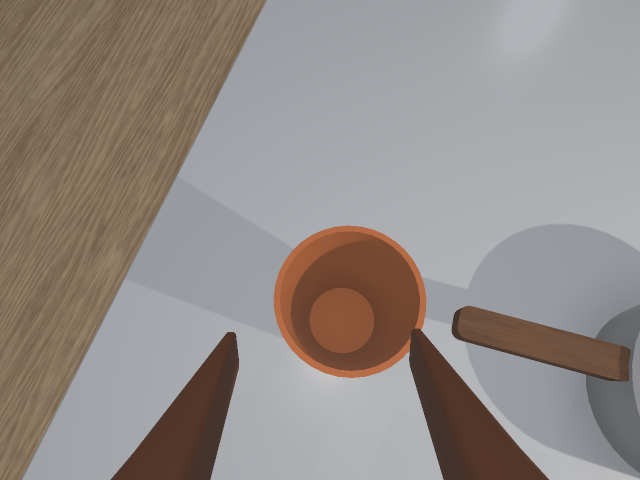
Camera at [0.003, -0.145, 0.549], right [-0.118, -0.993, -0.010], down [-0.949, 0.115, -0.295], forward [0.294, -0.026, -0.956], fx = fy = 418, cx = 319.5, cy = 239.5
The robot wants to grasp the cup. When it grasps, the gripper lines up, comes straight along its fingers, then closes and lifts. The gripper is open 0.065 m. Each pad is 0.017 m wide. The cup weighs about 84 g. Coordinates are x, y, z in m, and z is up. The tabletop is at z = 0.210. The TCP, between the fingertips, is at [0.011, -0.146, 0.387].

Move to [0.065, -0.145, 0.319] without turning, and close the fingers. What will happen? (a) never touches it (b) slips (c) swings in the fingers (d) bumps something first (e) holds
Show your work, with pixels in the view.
Open fingertips: [253, 258] and [367, 256]
Their height above the table: 0.109 m
Way in: clear.
The fingers overlap it by 0.011 m from their tips.
Width at the pads: 0.017 m
Once gripped, the pads press on it about 10° from head-on.
Weight: about 84 g
Center of mass: [344, 311]
The pads can hold that.
Answer: e

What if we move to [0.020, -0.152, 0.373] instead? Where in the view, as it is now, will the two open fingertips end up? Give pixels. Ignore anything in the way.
[258, 326] and [415, 323]

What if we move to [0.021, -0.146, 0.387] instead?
[235, 322] and [406, 319]

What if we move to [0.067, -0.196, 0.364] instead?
[346, 217] and [484, 214]

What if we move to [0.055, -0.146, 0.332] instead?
[253, 270] and [374, 267]

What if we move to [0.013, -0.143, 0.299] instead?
[262, 353] and [374, 351]

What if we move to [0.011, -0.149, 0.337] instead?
[264, 352] and [396, 350]

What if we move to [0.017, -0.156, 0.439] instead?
[235, 312] and [483, 308]

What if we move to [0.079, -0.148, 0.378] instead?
[236, 193] and [382, 190]
